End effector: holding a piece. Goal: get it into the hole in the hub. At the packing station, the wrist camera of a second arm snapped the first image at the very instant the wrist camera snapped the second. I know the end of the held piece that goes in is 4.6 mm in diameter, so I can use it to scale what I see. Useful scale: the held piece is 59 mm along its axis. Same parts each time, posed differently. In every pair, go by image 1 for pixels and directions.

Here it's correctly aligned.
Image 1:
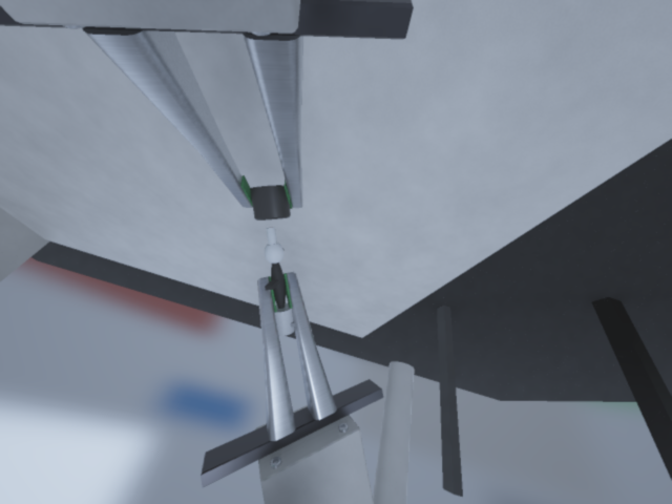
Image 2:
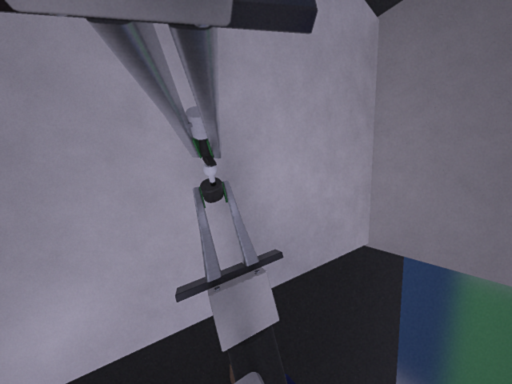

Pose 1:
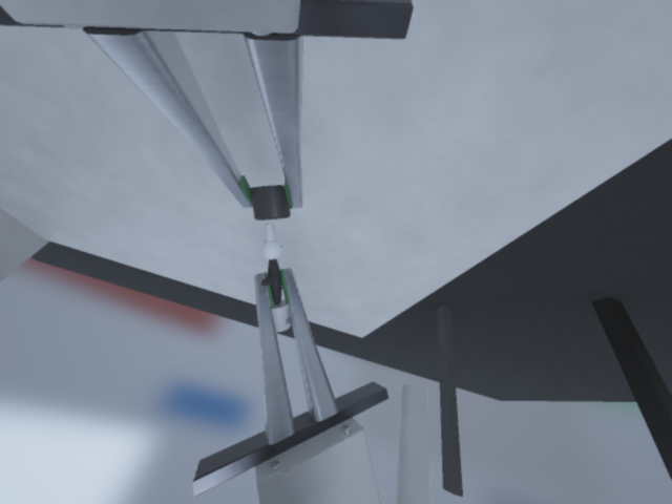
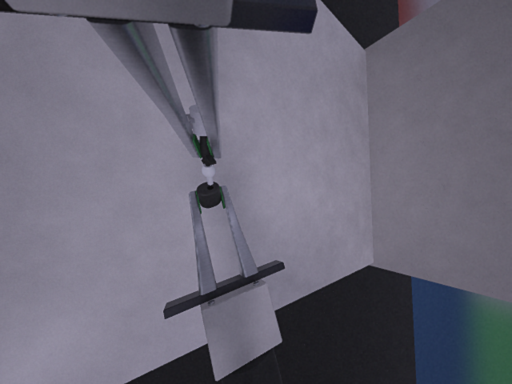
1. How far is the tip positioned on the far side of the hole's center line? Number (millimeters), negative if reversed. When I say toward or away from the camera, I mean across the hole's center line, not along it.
2

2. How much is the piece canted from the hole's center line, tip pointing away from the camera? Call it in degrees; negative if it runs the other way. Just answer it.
0

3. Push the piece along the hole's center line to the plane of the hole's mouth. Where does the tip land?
(268, 219)

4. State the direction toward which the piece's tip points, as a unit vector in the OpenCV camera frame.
[-0.05, -0.98, -0.18]

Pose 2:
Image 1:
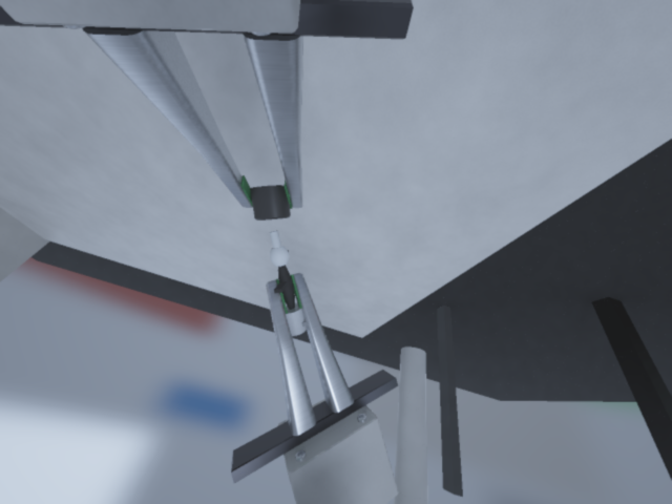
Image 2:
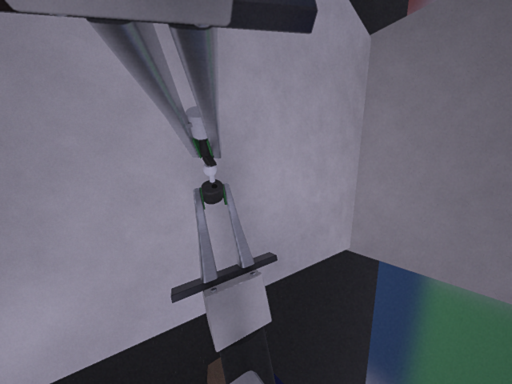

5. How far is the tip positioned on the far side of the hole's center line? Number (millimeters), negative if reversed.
1

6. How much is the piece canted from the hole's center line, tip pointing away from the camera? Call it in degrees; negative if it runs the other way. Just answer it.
-1

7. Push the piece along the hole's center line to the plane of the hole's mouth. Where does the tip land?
(272, 219)

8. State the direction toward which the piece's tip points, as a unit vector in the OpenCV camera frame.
[-0.17, -0.96, -0.23]

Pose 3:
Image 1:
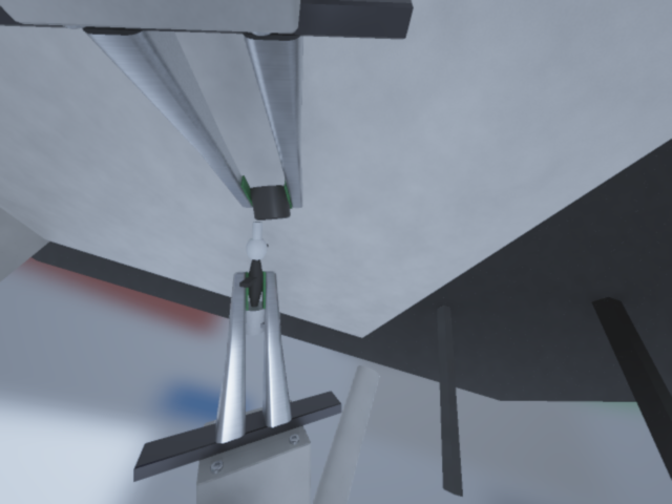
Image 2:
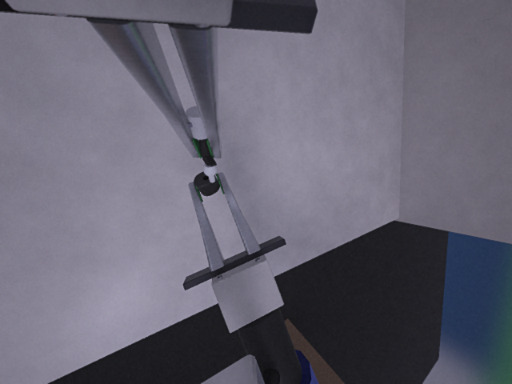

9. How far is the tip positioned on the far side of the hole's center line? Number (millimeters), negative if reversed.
-5

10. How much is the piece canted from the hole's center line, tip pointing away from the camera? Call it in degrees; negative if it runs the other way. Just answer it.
-5

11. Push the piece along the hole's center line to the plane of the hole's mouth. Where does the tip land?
(257, 220)

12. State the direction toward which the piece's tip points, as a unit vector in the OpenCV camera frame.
[0.11, -0.97, -0.22]

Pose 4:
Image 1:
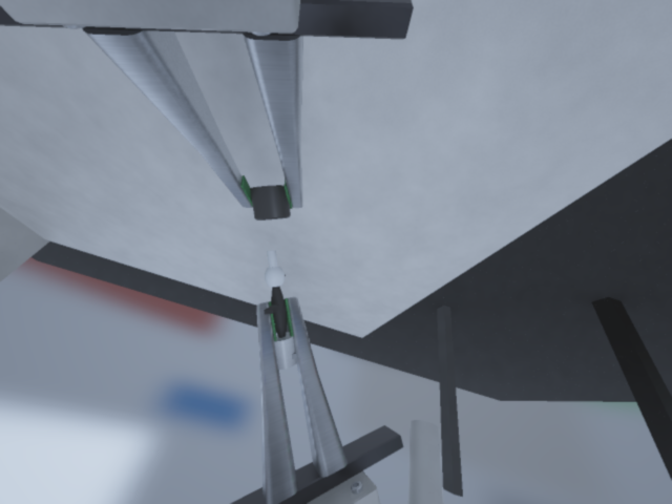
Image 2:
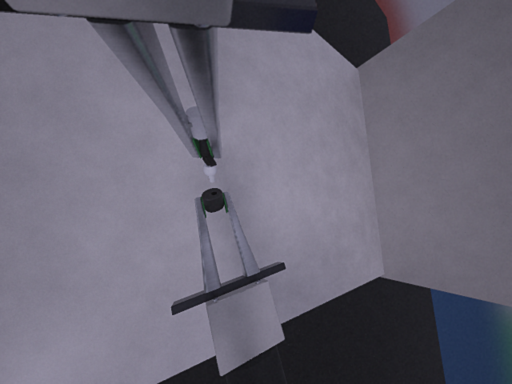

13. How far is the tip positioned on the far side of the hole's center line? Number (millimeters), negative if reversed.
-3

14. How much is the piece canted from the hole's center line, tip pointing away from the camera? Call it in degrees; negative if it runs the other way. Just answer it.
12

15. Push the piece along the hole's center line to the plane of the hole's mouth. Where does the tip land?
(267, 219)

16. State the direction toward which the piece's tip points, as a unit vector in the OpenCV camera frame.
[-0.13, -0.99, 0.01]

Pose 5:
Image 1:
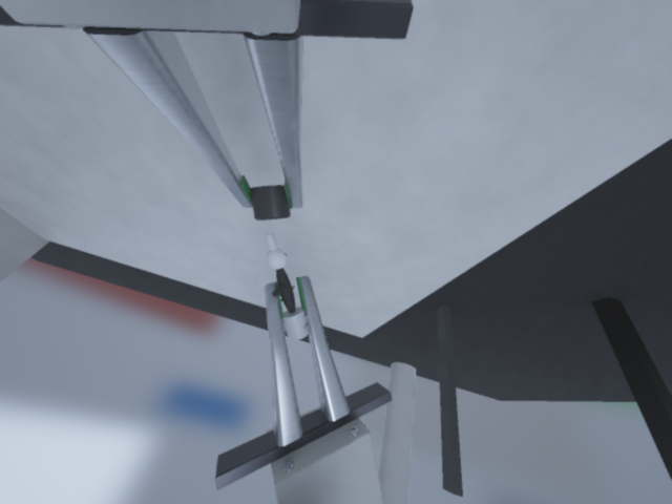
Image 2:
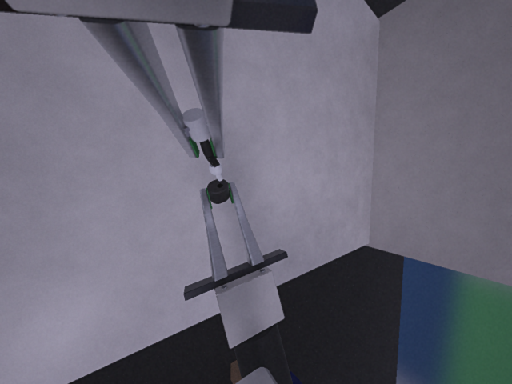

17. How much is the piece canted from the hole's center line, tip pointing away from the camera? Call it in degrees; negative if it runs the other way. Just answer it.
3

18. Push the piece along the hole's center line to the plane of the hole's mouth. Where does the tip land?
(267, 219)

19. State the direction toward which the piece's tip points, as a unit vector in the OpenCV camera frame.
[-0.24, -0.95, -0.19]
